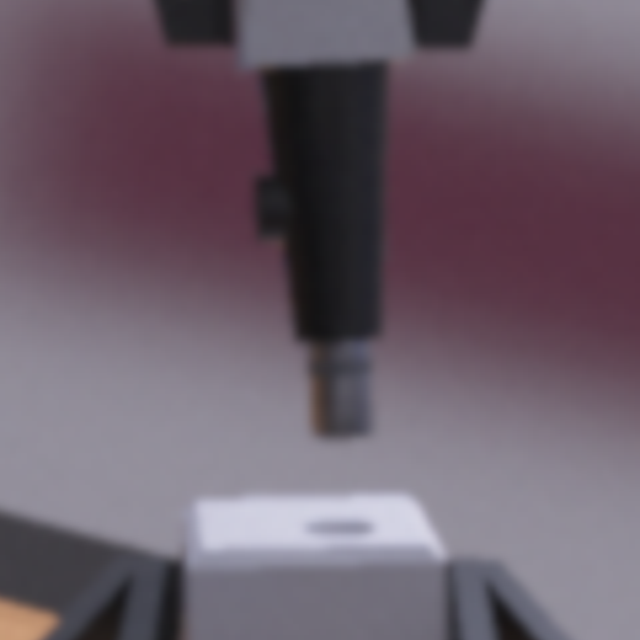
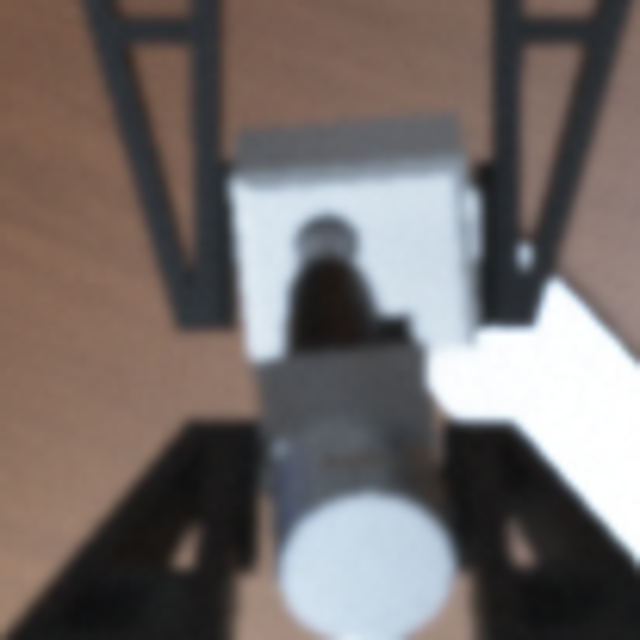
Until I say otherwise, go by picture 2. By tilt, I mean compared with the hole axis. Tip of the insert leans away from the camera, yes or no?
No
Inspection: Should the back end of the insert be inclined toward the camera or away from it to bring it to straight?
The back end should be inclined 5° toward the camera.
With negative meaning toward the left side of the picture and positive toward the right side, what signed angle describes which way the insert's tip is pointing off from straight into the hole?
-3°
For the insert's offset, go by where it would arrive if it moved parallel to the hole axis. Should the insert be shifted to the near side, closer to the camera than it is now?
No
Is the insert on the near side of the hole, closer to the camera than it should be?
Yes
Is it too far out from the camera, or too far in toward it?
Too far in toward the camera, 1.8 mm.
